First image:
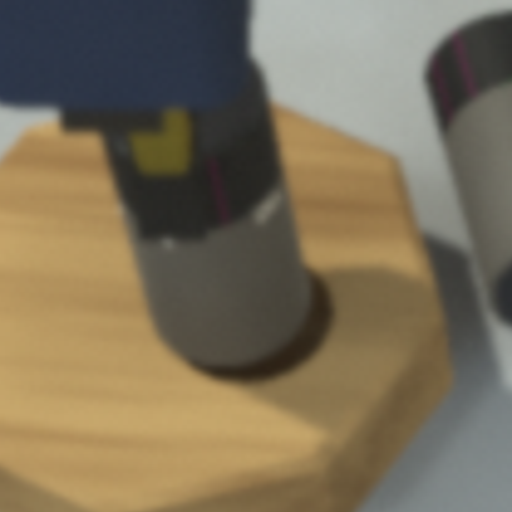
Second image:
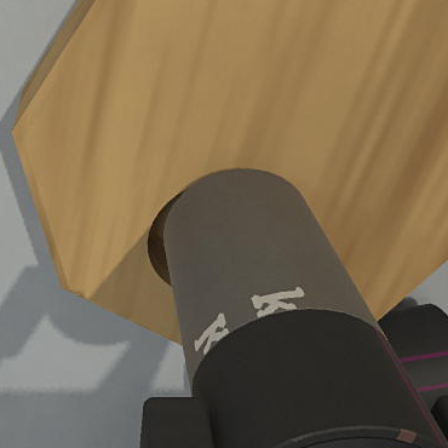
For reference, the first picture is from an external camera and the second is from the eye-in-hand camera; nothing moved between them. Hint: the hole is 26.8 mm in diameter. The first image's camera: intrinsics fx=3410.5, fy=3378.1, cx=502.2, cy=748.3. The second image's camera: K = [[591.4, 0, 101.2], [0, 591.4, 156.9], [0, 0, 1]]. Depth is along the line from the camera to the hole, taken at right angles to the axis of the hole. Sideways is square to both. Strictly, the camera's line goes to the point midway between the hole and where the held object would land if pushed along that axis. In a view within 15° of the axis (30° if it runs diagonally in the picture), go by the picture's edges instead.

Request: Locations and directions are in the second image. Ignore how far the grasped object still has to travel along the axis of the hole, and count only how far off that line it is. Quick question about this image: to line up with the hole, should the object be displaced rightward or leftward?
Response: It should be displaced leftward.

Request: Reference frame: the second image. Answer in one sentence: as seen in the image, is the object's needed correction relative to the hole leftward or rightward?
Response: Its needed correction is leftward.

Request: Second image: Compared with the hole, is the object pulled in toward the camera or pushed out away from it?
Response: Pulled in

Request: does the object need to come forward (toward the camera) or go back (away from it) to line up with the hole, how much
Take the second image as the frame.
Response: back, 2.2 mm
